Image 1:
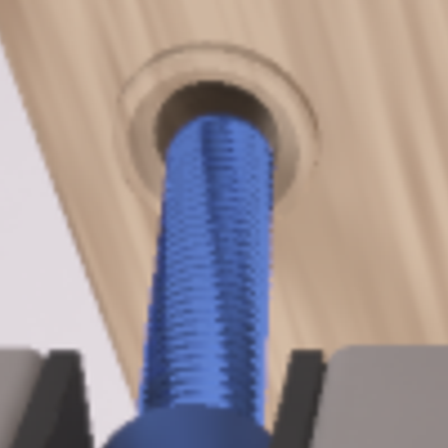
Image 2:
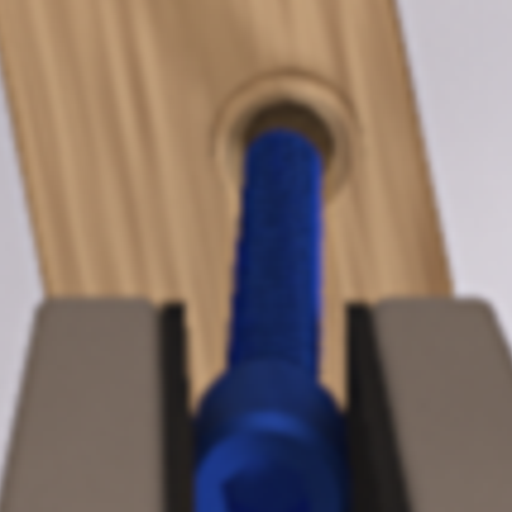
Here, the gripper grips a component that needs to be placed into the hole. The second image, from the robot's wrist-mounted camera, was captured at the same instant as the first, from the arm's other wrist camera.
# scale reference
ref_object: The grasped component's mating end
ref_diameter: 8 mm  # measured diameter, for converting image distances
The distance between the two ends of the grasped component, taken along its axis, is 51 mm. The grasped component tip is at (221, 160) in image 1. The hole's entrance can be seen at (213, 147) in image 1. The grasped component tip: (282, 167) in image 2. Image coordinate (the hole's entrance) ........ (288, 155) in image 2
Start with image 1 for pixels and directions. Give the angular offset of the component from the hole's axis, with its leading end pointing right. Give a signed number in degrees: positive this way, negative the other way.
-5
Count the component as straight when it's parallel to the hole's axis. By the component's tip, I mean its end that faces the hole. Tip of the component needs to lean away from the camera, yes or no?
No
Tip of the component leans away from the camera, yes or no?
Yes
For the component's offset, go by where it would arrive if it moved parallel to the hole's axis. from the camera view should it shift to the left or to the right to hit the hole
to the left
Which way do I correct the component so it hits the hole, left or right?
left
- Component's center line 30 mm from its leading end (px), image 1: (204, 373)
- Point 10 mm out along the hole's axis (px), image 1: (194, 211)
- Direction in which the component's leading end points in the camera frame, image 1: [-0.10, -0.56, 0.82]
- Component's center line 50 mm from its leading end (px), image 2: (267, 493)
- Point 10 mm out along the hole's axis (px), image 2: (297, 205)
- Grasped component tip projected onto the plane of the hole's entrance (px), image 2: (280, 156)
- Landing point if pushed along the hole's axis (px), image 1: (225, 146)
